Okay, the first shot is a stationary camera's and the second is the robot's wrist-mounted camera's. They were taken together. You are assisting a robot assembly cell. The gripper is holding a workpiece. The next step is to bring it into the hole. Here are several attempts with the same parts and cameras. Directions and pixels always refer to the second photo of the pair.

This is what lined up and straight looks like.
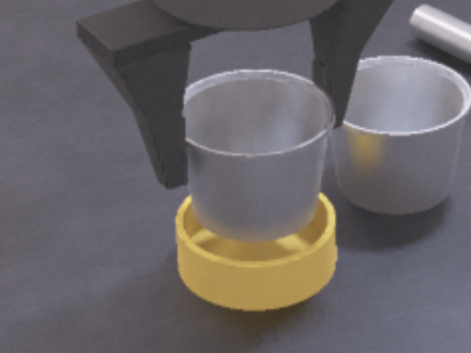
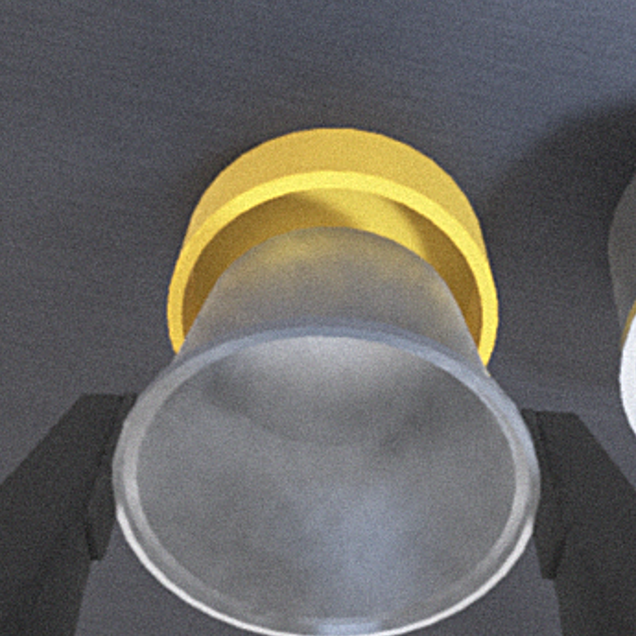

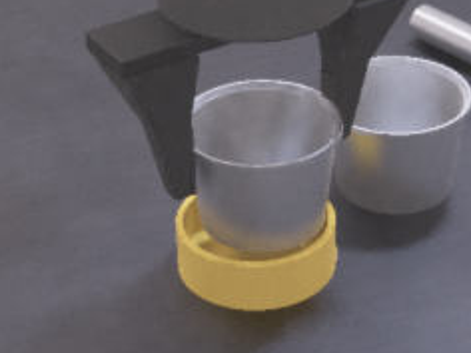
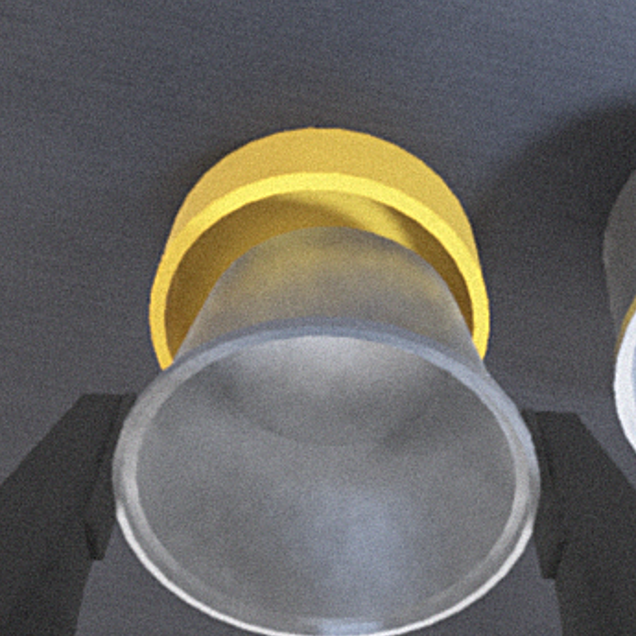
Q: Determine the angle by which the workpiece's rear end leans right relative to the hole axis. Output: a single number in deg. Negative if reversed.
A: 0

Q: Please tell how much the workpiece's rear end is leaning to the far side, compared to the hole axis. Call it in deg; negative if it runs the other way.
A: 0

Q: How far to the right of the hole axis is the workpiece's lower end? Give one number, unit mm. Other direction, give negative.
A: 2

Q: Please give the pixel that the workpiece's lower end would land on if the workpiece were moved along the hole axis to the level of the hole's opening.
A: [331, 343]

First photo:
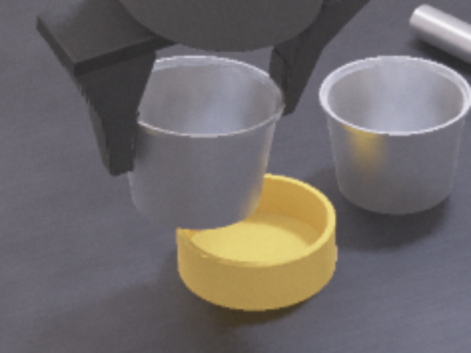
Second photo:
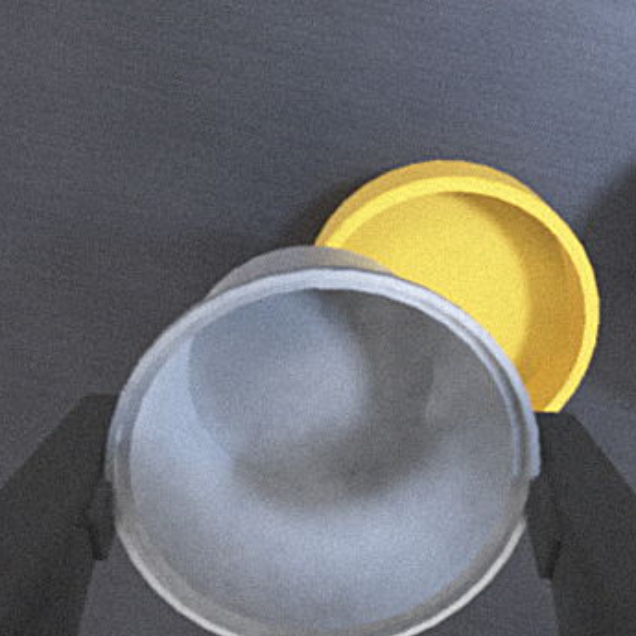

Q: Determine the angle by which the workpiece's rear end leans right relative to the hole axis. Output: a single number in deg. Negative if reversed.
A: 5

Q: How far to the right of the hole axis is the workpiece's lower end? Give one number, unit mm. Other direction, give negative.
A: -22

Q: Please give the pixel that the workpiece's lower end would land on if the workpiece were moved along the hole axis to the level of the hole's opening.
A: [315, 333]

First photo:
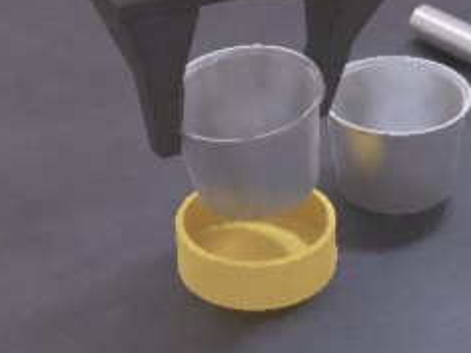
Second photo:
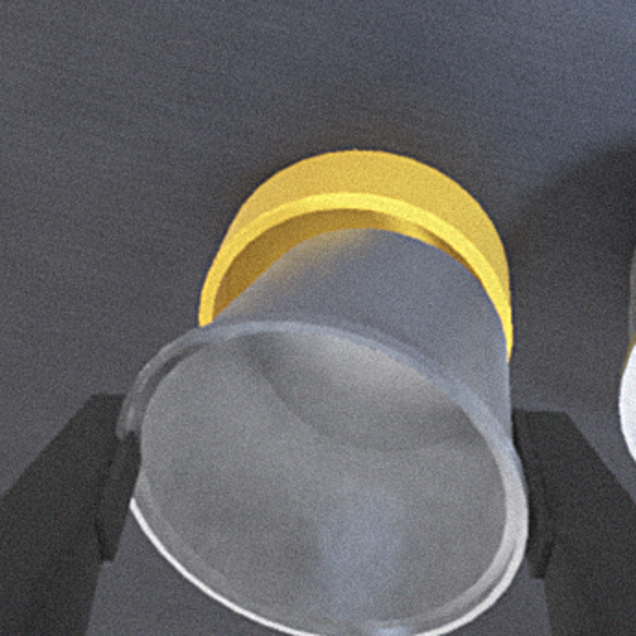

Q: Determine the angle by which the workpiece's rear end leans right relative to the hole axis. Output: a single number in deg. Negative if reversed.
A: -8

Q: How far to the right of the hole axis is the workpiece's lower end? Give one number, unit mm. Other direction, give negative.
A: 4

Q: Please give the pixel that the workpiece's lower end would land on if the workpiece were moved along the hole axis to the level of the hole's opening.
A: [379, 316]
